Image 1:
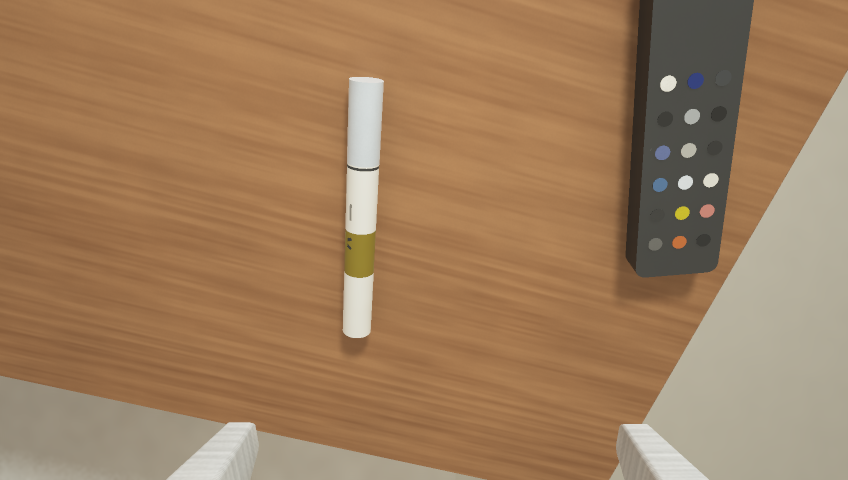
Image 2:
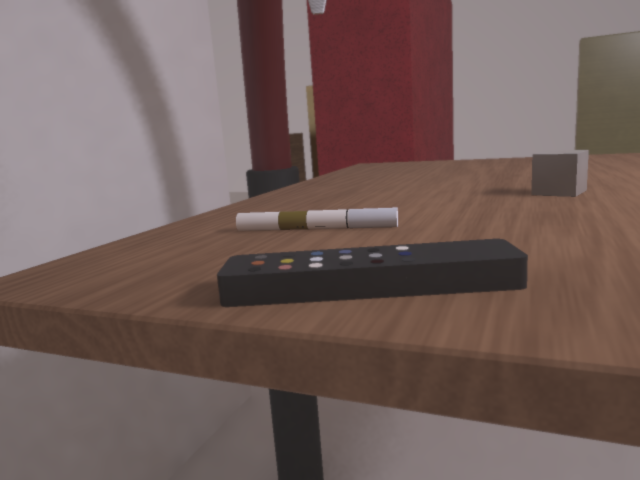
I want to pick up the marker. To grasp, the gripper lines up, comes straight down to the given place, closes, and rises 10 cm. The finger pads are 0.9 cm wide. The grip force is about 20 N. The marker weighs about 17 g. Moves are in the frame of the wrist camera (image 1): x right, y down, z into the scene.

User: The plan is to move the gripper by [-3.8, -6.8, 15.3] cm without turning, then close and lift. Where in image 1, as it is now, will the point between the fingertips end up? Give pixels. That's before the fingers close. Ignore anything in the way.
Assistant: [355, 196]

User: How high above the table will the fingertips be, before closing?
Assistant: 0.7 cm

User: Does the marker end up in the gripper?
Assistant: Yes.

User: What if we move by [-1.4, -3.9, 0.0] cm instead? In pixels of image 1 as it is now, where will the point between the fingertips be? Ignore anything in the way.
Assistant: [376, 269]
